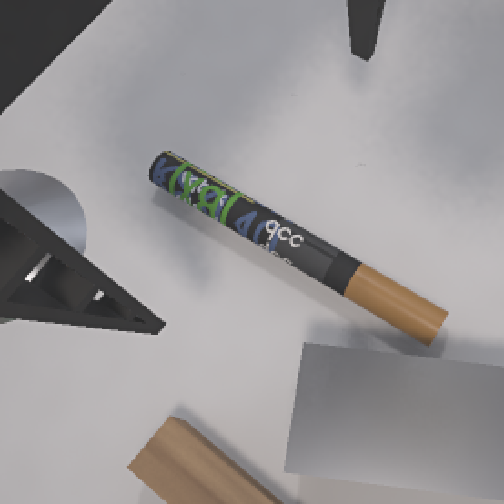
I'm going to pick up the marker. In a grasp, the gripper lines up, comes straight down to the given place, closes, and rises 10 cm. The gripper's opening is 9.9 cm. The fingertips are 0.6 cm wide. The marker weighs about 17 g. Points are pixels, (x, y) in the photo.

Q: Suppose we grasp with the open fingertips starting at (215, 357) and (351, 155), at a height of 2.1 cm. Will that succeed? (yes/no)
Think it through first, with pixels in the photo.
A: Way in: clear.
Between the pads: nothing. They close 0.5 cm short of it.
Answer: no
